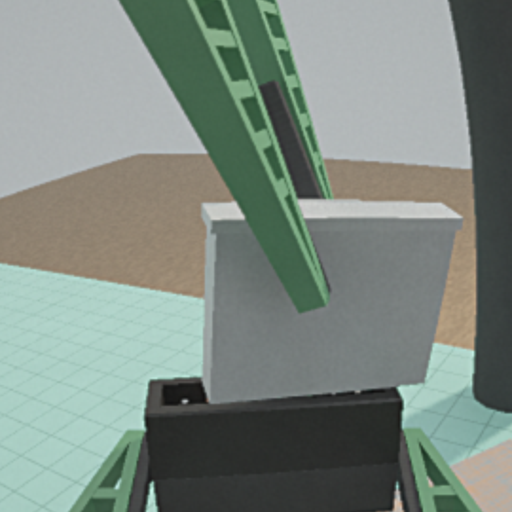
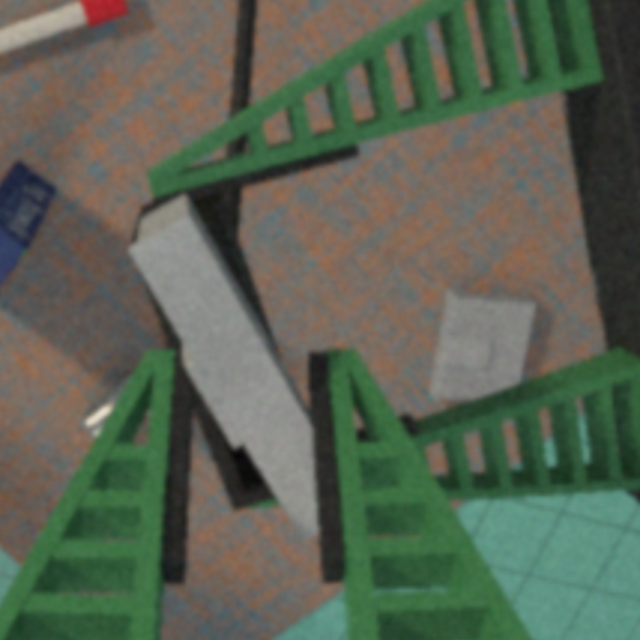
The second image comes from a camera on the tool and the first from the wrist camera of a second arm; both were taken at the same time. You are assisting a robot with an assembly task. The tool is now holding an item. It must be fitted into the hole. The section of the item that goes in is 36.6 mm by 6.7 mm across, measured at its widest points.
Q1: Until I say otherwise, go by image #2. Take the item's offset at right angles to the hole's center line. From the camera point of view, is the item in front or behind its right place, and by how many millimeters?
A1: In front, 7.7 mm
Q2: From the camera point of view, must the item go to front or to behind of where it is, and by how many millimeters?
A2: To behind, 7.7 mm
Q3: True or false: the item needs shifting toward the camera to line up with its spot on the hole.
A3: False
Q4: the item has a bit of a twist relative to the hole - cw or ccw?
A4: ccw
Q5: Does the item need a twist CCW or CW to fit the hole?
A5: It needs a 10° twist CW.
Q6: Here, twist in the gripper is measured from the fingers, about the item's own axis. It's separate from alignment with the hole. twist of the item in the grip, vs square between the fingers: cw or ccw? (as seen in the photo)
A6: ccw
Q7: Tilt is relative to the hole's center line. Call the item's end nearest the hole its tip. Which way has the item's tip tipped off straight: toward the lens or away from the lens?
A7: Away from the lens, by 6°.
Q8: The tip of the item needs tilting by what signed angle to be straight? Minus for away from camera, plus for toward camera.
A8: +6°
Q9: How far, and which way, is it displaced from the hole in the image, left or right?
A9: 1.0 mm right
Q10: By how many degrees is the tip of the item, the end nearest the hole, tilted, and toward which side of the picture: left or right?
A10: 3° to the left
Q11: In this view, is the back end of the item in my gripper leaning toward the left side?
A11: No
